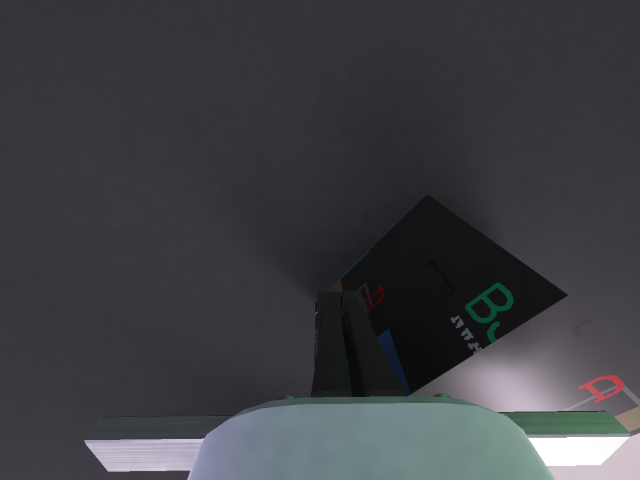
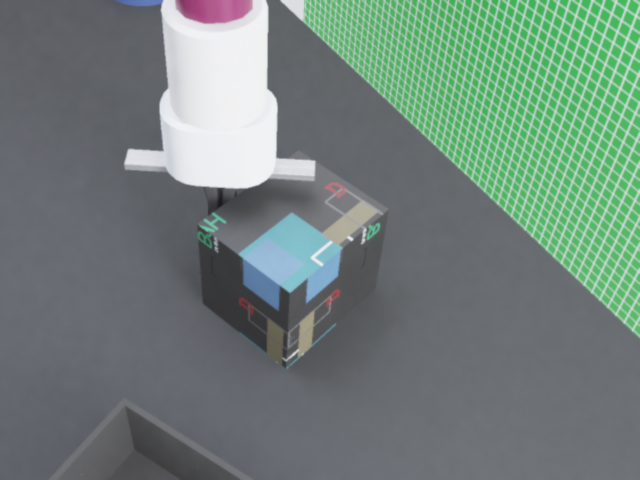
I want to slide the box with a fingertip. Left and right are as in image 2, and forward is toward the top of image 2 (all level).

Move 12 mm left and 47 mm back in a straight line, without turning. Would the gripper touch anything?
Yes
